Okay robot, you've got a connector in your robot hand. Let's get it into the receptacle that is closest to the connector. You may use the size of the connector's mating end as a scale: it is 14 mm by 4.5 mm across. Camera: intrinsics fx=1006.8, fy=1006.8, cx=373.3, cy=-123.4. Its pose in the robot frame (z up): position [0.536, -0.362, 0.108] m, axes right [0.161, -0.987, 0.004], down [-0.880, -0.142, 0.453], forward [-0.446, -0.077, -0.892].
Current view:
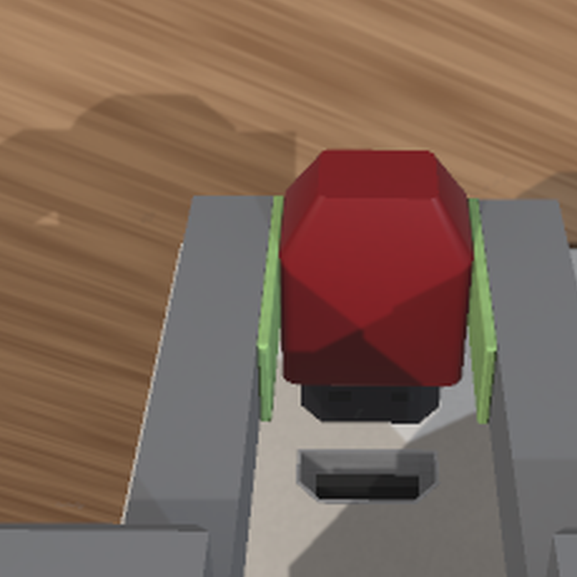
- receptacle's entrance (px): [367, 476]
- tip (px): [370, 404]
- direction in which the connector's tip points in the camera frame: [-0.02, 0.89, 0.45]

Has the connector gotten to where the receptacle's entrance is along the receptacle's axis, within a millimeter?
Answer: no
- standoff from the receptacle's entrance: 12.2 mm
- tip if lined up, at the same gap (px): [369, 402]
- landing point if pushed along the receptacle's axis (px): [368, 477]

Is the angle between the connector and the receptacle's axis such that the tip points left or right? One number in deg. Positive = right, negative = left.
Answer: 0

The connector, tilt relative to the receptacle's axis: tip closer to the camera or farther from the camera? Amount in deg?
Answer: 0°

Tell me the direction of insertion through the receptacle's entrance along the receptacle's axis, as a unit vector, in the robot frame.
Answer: [-0.99, -0.14, 0.00]

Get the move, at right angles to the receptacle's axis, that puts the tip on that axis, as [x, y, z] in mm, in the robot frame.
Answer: [0.0, 0.0, -0.2]

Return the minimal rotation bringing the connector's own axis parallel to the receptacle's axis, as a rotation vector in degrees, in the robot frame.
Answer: [0, 0, 0]

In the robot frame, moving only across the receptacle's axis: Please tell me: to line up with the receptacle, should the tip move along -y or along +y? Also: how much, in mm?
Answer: 0.0 mm
